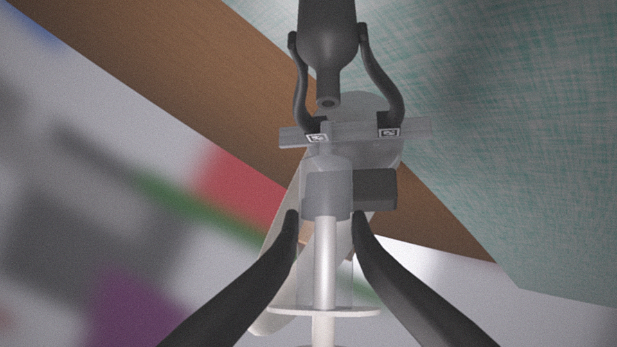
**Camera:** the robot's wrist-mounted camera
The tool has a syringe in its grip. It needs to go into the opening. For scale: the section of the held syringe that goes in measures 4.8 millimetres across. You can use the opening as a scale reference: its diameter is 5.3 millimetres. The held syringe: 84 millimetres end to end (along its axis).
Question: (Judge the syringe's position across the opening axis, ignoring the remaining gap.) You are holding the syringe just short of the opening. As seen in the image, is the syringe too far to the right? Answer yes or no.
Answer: No

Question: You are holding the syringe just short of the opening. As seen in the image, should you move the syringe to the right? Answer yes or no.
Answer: Yes

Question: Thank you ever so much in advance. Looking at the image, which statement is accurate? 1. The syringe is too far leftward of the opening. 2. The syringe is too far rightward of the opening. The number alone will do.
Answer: 1
